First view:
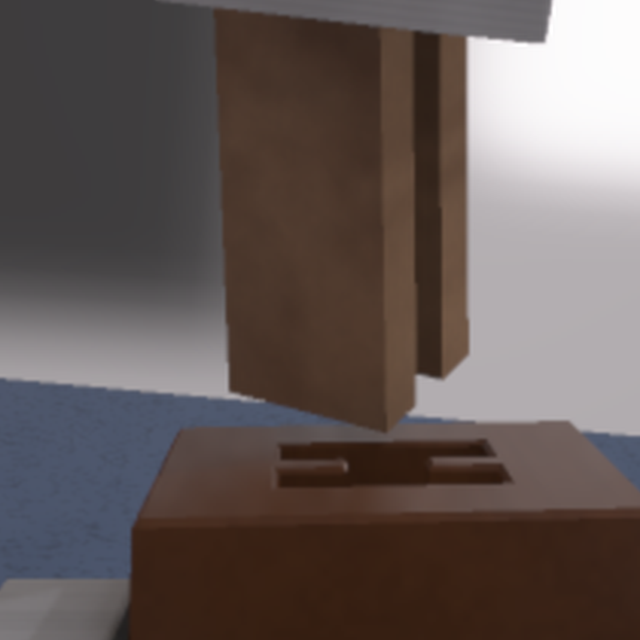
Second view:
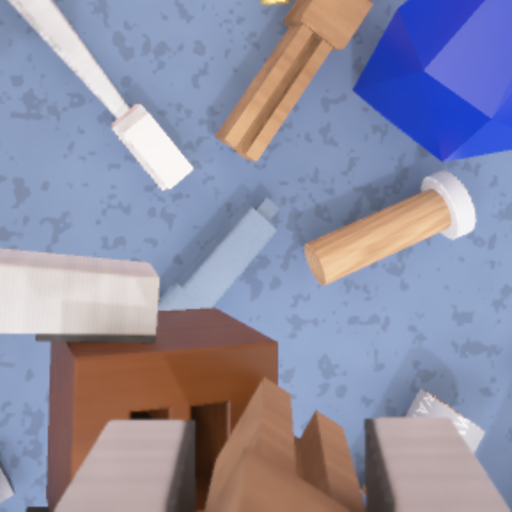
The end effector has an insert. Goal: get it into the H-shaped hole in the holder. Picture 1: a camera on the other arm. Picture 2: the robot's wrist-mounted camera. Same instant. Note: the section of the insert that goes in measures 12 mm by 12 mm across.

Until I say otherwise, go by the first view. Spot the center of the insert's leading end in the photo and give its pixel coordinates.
(351,373)
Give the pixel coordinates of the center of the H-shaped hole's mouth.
(387,462)
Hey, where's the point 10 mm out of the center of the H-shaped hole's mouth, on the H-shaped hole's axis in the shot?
(386,291)
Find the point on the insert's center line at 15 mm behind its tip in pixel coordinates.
(347,164)
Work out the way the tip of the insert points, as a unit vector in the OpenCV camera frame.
[0.01, 0.98, 0.21]
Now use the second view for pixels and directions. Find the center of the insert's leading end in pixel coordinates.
(279,443)
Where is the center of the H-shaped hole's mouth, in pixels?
(180,460)
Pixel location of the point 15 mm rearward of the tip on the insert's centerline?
(280,481)
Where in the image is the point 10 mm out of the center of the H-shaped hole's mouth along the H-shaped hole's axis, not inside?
(199,486)
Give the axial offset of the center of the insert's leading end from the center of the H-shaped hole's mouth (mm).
3.5
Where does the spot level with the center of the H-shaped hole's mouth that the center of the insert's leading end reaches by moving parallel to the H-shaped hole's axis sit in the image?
(270,435)
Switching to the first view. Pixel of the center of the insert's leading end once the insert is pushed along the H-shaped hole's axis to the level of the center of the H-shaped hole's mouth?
(351,426)
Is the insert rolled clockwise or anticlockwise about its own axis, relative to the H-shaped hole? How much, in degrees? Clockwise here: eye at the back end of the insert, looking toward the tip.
32° clockwise
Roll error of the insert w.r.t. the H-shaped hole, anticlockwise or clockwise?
clockwise
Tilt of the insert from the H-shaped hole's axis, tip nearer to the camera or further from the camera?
further
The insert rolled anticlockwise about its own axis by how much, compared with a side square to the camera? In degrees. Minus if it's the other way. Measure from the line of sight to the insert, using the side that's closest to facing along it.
-30
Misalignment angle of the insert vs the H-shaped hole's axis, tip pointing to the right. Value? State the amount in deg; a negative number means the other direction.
1
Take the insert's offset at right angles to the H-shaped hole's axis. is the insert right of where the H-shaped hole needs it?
no
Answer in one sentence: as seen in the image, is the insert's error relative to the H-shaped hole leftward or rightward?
Its error is leftward.
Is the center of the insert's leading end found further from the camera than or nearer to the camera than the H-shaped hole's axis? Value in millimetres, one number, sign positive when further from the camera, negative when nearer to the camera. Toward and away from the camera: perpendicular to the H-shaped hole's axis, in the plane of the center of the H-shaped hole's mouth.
12.3
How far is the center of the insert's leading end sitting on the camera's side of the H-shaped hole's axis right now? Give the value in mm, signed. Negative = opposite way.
-12.3
